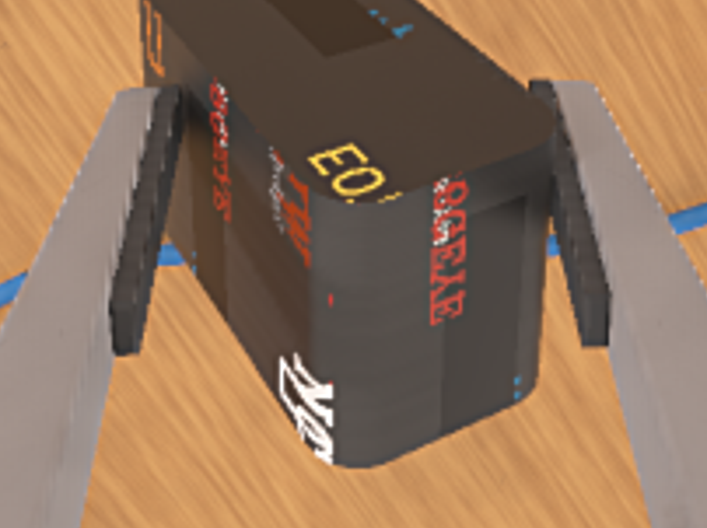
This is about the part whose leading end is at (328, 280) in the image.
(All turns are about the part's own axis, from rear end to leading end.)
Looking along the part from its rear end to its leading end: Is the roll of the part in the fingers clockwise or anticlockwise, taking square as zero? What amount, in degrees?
29° anticlockwise
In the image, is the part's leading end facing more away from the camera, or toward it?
away
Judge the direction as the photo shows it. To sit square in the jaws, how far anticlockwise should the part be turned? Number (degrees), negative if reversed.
-29
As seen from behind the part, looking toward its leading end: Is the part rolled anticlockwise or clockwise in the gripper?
anticlockwise
